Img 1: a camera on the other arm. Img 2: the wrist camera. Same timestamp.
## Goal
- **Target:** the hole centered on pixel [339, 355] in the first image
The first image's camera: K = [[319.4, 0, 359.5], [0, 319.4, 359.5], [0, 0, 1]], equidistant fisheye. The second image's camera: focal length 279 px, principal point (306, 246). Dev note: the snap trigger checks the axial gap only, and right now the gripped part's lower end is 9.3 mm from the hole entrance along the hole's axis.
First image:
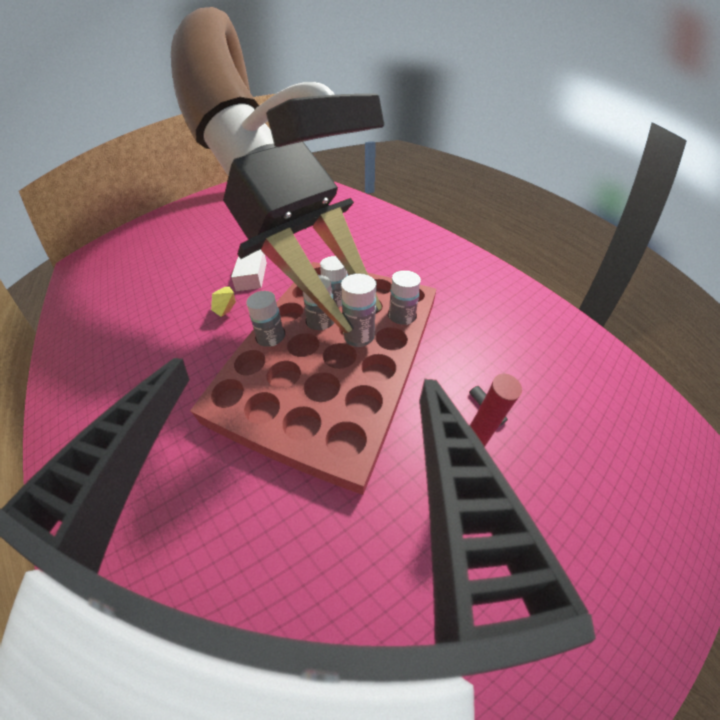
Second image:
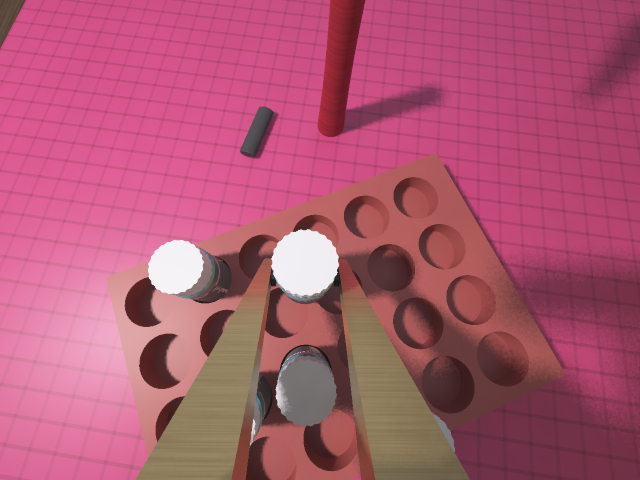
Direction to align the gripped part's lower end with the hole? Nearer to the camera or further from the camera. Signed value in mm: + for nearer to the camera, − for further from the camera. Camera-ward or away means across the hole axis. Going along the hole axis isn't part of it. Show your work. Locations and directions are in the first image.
Leading end at (358, 337), hole at (339, 355)
Gap along the axis ≈ 9.3 mm
Pushed straight in, it lands at (358, 345)
Its miss has a component of 9.5 px further from the camera
Scale that way ≈ 0.91 px/mm
Offset = 9.5 / 0.91 = 10.4 mm
Answer: 10.4
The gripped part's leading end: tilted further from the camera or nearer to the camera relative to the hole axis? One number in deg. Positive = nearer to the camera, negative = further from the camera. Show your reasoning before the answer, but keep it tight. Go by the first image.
Leading end at (358, 337)
50 mm back along its center line: (358, 286)
If it were straight, that would be at (358, 286)
The difference has a component of 0.0 px further from the camera
At about 0.84 px/mm, that's 0.0 / 0.84 = 0.0 mm
Its back end leans asin(0.0 / 50) = 0° that way
Answer: 0
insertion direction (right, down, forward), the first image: [0.00, 0.65, 0.76]
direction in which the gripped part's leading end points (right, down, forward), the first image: [0.00, 0.65, 0.76]
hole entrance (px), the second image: (338, 289)
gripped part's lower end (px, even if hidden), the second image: (305, 280)
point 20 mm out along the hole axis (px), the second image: (343, 285)
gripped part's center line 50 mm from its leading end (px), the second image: (305, 263)
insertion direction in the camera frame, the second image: [-0.01, 0.25, 0.97]
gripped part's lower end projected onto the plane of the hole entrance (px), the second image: (304, 282)
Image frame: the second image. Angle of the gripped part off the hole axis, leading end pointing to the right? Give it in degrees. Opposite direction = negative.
0
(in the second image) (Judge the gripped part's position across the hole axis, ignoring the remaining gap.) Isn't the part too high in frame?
Yes
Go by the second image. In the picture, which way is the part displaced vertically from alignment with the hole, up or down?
Up
